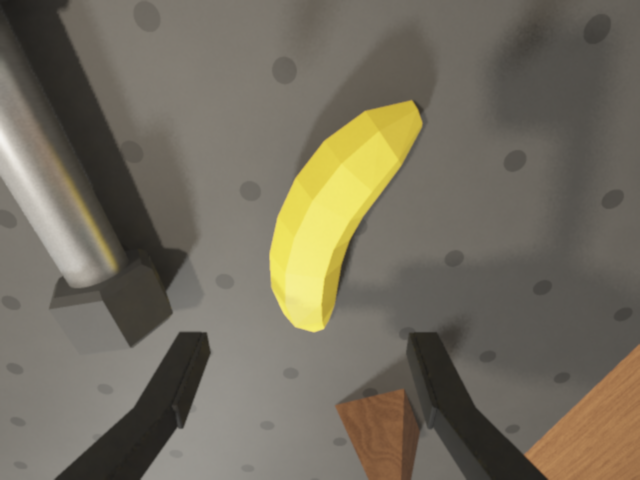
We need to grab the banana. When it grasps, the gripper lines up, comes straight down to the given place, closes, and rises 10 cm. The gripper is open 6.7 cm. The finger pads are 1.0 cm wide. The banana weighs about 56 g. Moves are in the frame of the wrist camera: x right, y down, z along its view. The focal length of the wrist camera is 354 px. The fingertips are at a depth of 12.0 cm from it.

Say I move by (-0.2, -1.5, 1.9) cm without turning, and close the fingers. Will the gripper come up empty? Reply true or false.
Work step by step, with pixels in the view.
Open fingertips: (219, 289) and (389, 290)
Their height above the table: 3.5 cm
Way in: clear.
Between the pads: nothing. They close 0.7 cm short of it.
Answer: true

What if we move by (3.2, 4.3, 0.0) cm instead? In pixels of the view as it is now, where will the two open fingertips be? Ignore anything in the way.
(304, 470) and (501, 470)

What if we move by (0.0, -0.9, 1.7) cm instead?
(223, 305) and (396, 305)

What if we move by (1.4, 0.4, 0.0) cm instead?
(250, 352) and (448, 353)
